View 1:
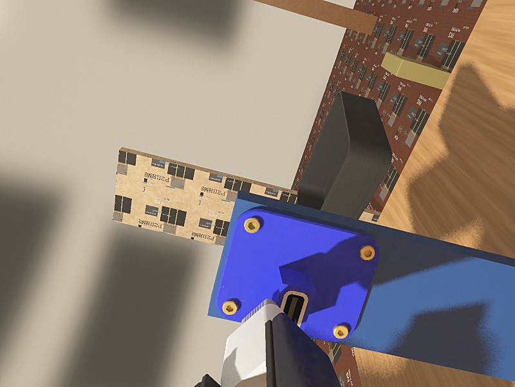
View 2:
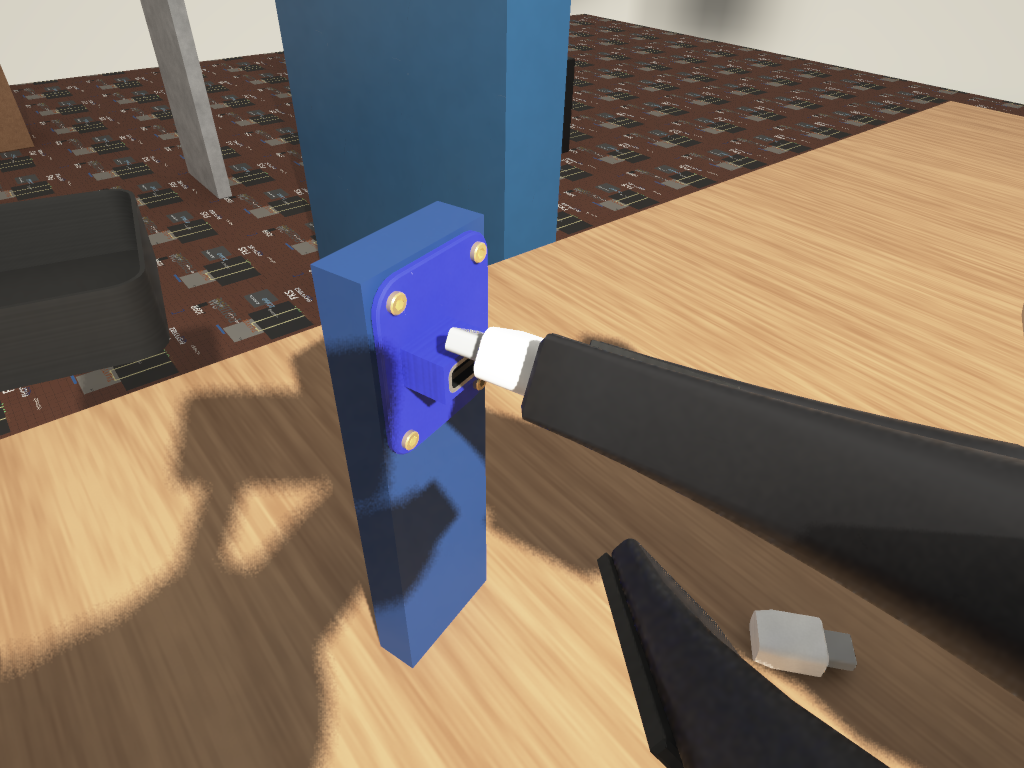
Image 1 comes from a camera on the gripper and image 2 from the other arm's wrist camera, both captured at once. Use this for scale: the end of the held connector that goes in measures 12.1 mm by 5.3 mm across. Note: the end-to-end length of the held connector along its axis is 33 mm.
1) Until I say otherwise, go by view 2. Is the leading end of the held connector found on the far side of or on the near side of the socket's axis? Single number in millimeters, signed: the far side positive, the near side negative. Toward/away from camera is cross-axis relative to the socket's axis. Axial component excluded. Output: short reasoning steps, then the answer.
View 2: tip at [461, 339], socket at [467, 367]
View 1: tip at [260, 314], socket at [291, 312]
Let g be the gap along the axis, d the offset away from view 2's camera, and s the offset downward in view 2
s ≈ -5.4 mm
In view 2 it looks -3.8 mm out along the axis: 0.87 g + 0.49 d + 0.01 s = -3.8
In view 1 it looks -9.6 mm across the axis (right is positive): 0.94 d + 0.35 s = -9.6
Solving: g = 0.3 mm, d = -8.2 mm
Answer: -8.2

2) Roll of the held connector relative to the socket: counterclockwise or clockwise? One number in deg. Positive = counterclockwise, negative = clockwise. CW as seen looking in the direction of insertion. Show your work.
Across its tip, its midline runs from [458, 351] to [464, 328]
Matched to the socket, that would run from [462, 349] to [460, 329]
So it's rolled about 32° clockwise
Answer: -32

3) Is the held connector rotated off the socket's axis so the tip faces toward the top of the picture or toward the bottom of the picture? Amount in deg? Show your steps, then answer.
Tip at [461, 339]
10 mm back along its center line: [498, 353]
If it were straight, that would be at [498, 354]
The difference has a component of 1.5 px toward the top of the picture
At about 4.6 px/mm, that's 1.5 / 4.6 = 0.3 mm
Its back end leans asin(0.3 / 10) = 2° that way, so its tip points toward the bottom of the picture
Answer: Down, 2°

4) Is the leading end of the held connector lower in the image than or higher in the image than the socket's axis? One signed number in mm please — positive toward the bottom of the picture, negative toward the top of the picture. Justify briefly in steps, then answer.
Tip at [461, 339], socket at [467, 367]
Gap along the axis ≈ 0.4 mm
Pushed straight in, it lands at [460, 339]
Its miss has a component of 23.4 px toward the top of the picture
Scale that way ≈ 4.34 px/mm
Offset = 23.4 / 4.34 = 5.4 mm
Answer: -5.4

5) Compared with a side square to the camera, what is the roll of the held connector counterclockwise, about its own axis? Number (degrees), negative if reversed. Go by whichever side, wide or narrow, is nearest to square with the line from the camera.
+7

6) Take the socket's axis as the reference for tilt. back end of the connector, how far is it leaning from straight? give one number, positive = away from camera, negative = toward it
-2°
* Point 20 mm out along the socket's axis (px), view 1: [301, 354]
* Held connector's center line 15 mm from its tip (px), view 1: [260, 343]
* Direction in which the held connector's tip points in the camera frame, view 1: [0.00, -0.19, 0.98]
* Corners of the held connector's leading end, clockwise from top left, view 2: [449, 326], [478, 330], [472, 352], [442, 349]
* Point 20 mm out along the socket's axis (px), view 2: [539, 398]
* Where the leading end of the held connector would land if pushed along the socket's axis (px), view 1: [260, 313]
